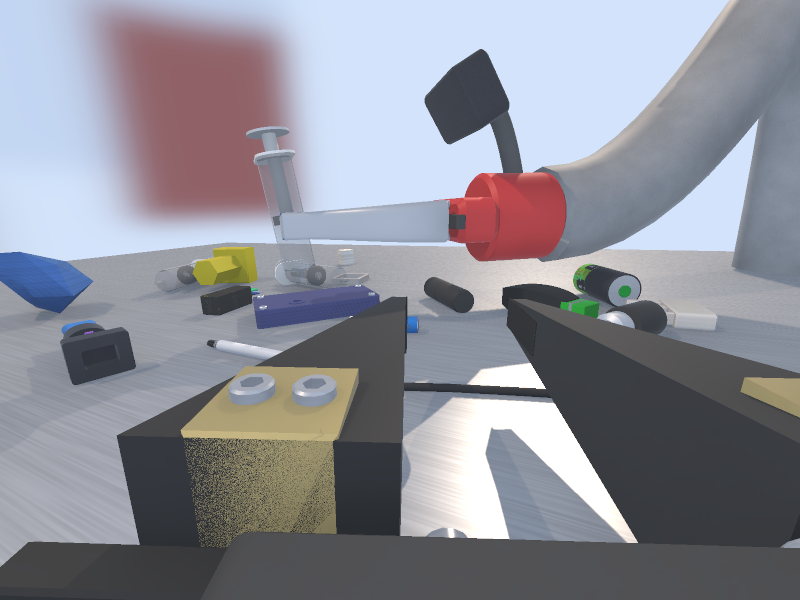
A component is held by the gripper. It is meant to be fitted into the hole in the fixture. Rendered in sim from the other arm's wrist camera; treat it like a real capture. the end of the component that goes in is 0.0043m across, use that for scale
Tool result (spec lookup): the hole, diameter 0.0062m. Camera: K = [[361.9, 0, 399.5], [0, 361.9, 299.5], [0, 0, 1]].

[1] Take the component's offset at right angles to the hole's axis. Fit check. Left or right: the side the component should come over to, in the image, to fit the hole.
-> Left

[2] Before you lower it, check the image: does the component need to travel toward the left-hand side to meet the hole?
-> Yes

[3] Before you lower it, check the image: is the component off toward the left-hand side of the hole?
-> No

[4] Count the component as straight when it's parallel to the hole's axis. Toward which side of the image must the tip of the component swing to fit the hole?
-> Left
